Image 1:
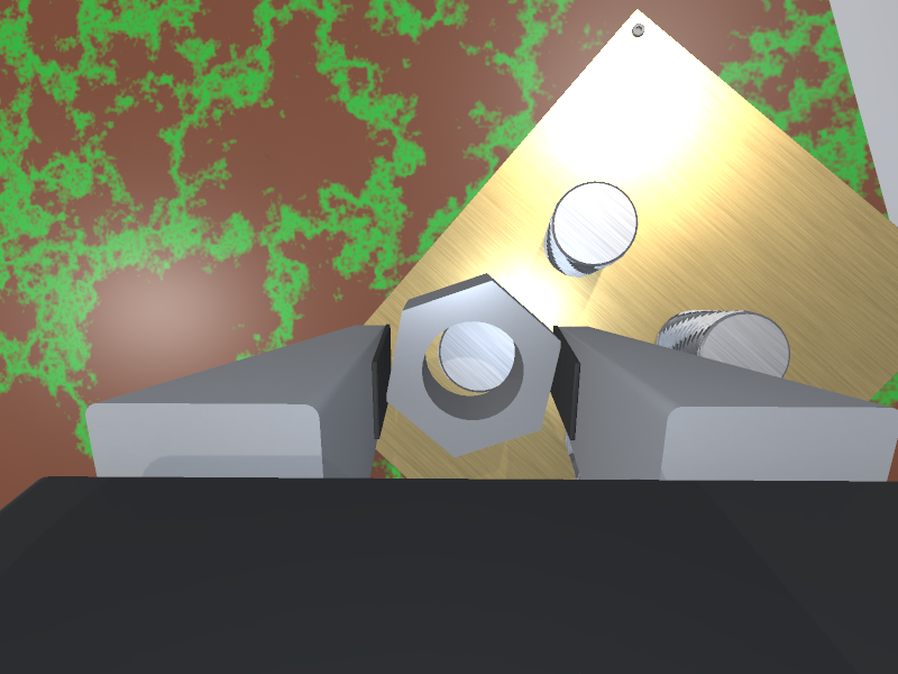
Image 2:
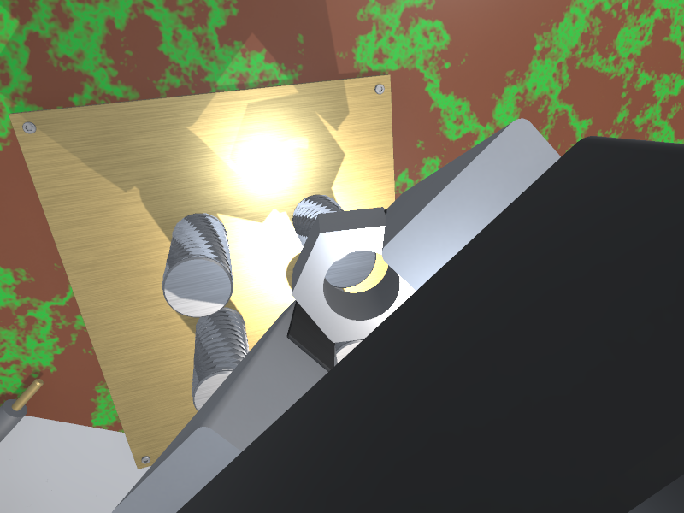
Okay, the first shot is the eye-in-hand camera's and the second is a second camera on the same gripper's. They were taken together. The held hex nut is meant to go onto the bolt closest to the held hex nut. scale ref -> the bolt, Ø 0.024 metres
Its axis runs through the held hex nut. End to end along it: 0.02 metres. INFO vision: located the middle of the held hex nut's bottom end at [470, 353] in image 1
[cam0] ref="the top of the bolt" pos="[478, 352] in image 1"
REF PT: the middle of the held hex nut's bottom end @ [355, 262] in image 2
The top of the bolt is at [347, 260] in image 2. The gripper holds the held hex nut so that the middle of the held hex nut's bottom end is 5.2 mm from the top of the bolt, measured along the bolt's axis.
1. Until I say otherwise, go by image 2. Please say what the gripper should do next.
Tilt the held hex nut's back end 11° right, pivoting on its leading end. Move the held hex nut 1 mm left and 1 mm down in the image. Then slide it straight on.
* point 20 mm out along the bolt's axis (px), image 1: [473, 357]
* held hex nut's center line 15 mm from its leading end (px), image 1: [472, 366]
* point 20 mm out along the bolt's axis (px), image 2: [363, 283]
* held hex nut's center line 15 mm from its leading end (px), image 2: [359, 279]
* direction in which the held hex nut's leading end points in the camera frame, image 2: [-0.08, -0.37, 0.93]
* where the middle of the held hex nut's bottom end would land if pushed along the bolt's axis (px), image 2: [350, 256]
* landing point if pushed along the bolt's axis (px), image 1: [471, 351]
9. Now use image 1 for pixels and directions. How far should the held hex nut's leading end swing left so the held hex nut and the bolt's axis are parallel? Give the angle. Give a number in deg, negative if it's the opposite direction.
-7
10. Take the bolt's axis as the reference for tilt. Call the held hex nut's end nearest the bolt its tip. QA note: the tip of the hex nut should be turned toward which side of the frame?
Right
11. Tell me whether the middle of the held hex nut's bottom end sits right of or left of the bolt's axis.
left
